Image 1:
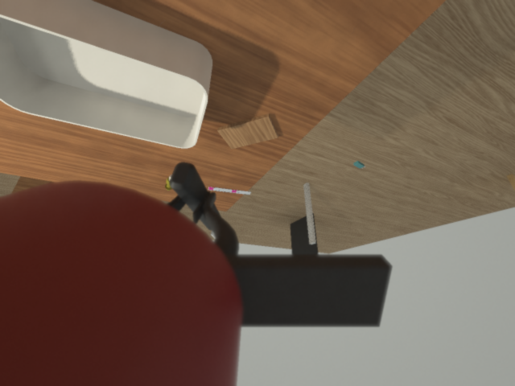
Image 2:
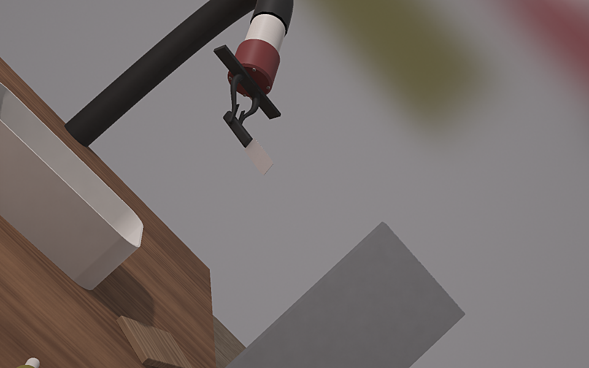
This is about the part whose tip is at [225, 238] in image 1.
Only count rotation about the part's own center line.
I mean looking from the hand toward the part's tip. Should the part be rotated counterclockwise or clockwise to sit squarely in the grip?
counterclockwise
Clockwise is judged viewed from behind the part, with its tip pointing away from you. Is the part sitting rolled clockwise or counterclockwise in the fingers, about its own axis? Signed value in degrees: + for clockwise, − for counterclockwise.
12.3
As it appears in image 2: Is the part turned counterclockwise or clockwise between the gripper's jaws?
counterclockwise
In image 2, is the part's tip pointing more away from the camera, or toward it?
toward
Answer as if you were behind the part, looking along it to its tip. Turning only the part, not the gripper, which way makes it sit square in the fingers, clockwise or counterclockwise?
counterclockwise
